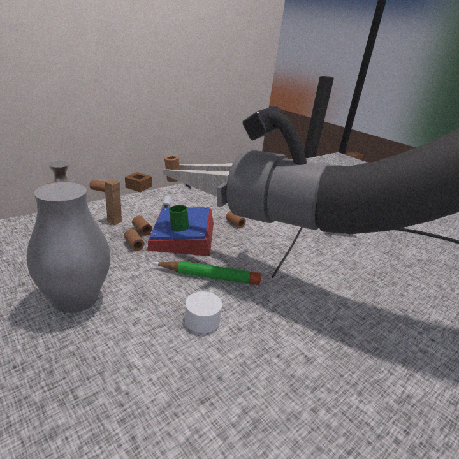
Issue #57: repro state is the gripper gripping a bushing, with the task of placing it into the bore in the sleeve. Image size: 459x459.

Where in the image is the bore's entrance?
(178, 208)
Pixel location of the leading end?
(174, 179)
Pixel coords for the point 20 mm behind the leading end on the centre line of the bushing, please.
(172, 165)
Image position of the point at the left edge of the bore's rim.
(170, 209)
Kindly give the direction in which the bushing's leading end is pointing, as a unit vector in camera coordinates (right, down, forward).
[0.03, 0.87, 0.48]
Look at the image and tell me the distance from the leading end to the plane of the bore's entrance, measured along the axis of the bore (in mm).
41
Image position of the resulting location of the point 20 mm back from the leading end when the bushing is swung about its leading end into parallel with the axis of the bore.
(172, 165)
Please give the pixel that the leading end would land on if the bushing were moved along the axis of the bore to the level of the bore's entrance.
(177, 206)
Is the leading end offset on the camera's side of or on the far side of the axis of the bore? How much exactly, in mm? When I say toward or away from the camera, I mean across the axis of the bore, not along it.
Can't tell exactly from this view: probably between 5 mm to the far side and 19 mm to the far side. I'd look again from closer, or from another side.
